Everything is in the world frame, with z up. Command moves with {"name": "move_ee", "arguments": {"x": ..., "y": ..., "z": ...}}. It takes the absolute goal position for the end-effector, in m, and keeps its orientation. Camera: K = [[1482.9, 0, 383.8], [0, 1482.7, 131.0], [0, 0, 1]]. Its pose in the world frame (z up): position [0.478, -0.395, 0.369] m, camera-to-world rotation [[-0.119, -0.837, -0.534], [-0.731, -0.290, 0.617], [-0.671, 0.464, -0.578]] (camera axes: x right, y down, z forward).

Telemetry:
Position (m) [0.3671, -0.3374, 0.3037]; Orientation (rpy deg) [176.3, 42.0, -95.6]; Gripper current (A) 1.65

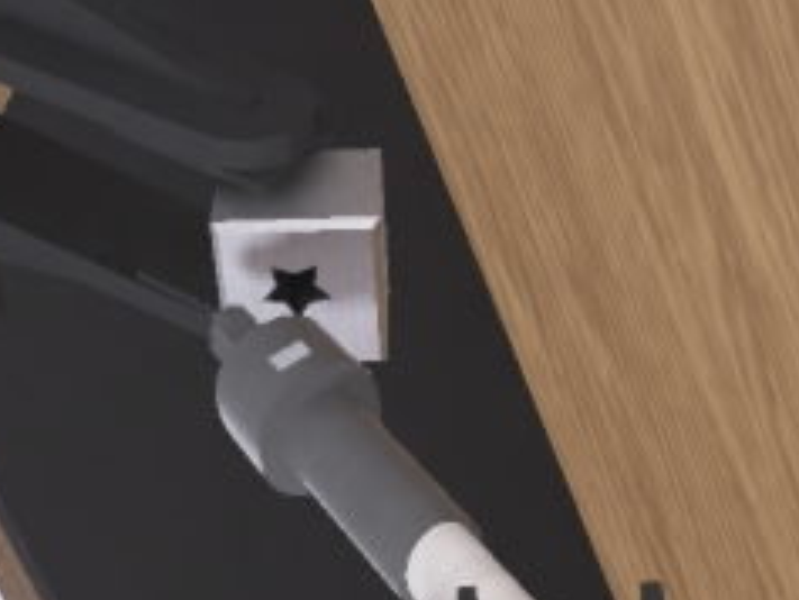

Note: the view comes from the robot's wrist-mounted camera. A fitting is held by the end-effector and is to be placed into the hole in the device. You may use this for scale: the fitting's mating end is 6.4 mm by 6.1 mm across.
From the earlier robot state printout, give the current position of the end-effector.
[0.3671, -0.3374, 0.3037]
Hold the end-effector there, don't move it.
{"name": "move_ee", "arguments": {"x": 0.3671, "y": -0.3374, "z": 0.3037}}
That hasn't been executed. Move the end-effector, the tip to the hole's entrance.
{"name": "move_ee", "arguments": {"x": 0.3630, "y": -0.3367, "z": 0.2916}}
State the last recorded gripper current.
1.65 A
